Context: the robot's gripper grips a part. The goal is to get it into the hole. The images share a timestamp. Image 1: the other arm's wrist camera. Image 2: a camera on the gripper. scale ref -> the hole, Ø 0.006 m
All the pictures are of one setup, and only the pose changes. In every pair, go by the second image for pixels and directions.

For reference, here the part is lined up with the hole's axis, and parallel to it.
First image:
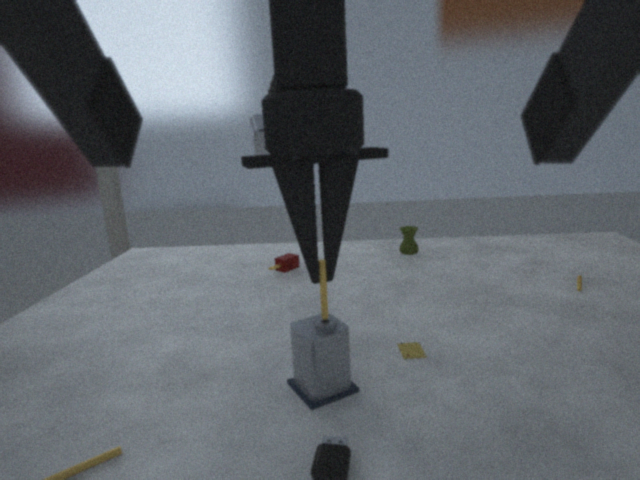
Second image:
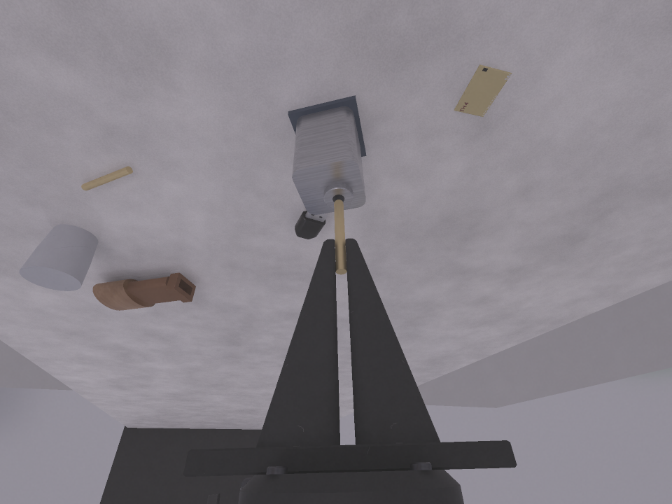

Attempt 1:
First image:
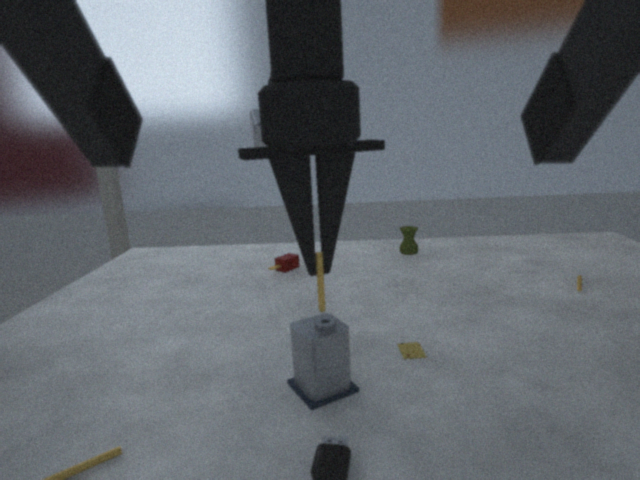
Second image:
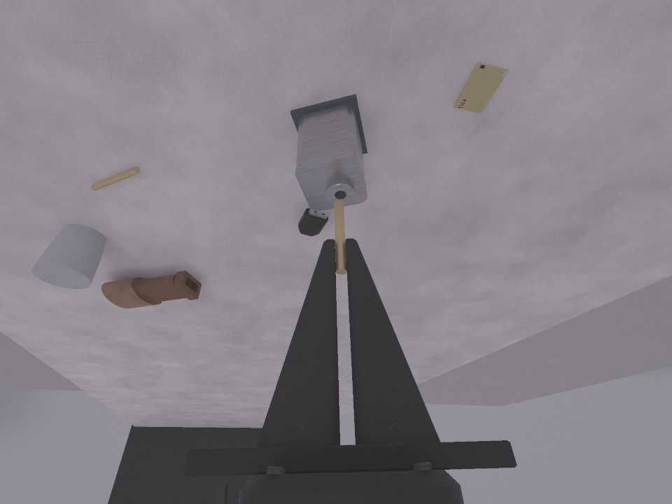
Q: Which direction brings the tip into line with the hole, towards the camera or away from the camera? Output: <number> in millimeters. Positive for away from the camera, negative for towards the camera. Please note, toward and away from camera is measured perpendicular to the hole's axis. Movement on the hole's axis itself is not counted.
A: 2.0
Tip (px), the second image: (338, 200)
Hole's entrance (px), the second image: (340, 195)
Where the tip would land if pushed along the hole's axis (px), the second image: (338, 192)

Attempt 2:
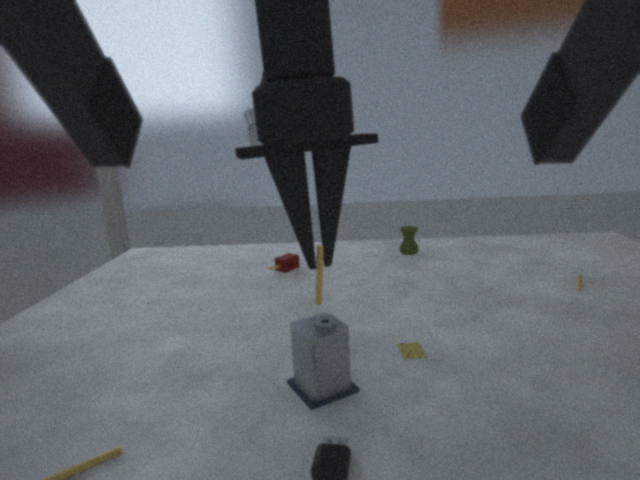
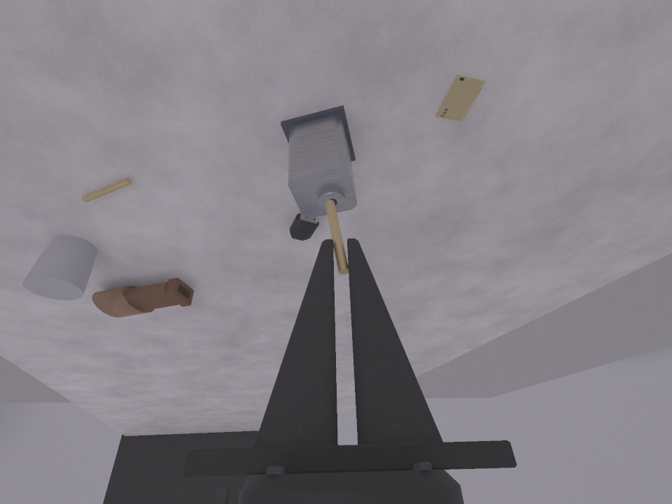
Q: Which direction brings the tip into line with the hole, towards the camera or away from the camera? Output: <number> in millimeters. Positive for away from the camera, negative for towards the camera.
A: 9.8
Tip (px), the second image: (329, 200)
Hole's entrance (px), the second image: (331, 202)
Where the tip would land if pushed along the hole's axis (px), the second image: (328, 189)

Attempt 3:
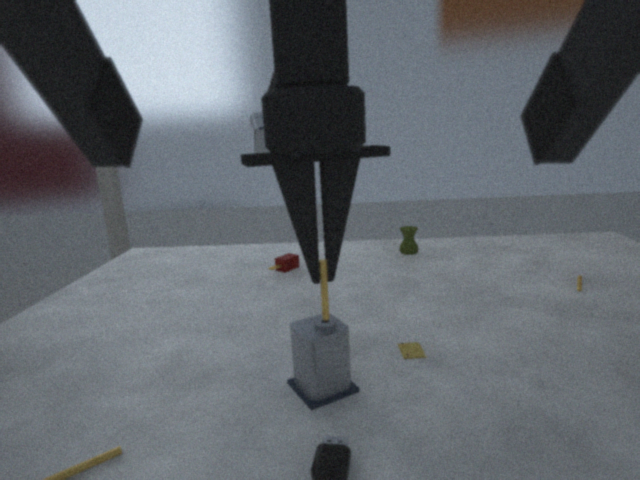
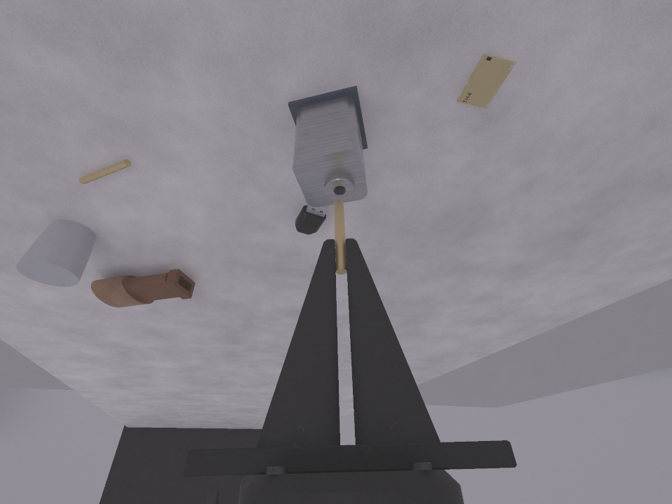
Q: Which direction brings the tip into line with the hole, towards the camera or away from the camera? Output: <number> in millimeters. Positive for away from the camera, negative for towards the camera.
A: -4.3
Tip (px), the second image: (338, 200)
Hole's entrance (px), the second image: (339, 190)
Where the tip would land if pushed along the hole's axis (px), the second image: (338, 197)

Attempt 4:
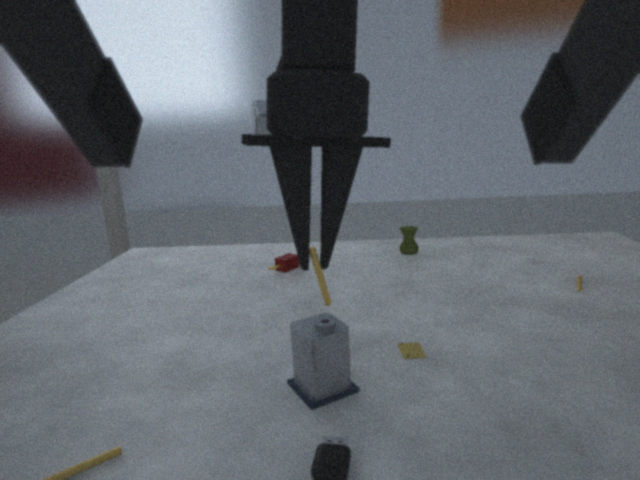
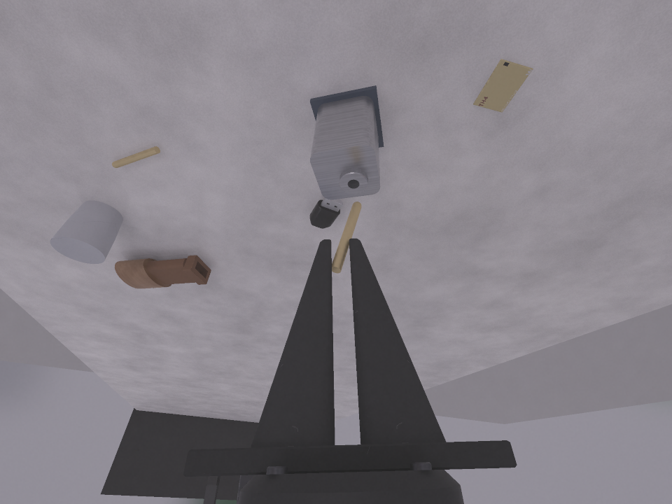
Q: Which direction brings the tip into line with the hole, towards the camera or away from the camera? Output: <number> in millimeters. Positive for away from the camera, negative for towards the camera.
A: -1.8
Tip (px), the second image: (358, 203)
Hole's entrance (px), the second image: (353, 184)
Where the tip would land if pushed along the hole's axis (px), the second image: (358, 187)
